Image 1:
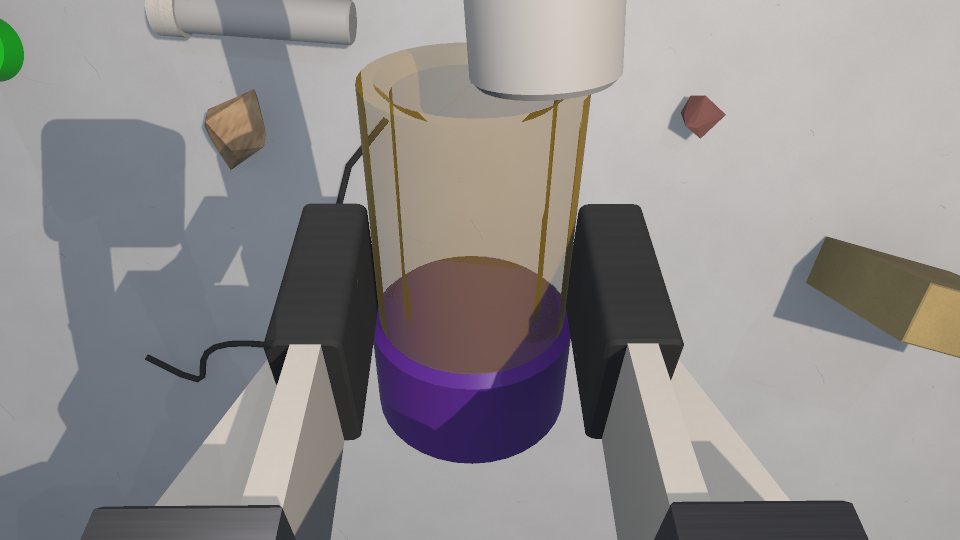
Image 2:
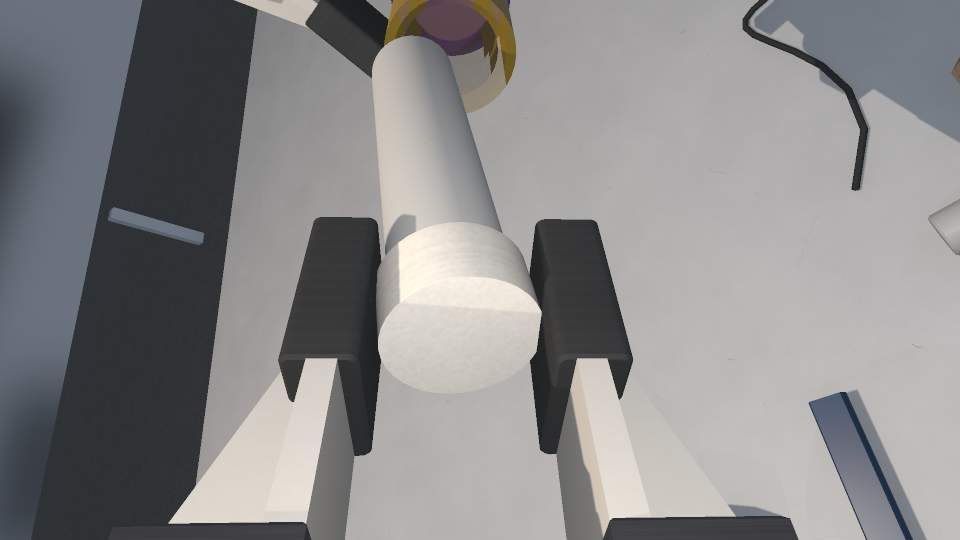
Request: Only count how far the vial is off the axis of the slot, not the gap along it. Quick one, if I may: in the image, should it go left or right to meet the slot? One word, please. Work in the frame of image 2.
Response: right

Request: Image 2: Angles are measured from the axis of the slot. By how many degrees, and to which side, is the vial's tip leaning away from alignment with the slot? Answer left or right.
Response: 7 degrees, left

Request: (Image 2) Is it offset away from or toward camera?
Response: Away

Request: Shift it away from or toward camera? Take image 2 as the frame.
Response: Toward
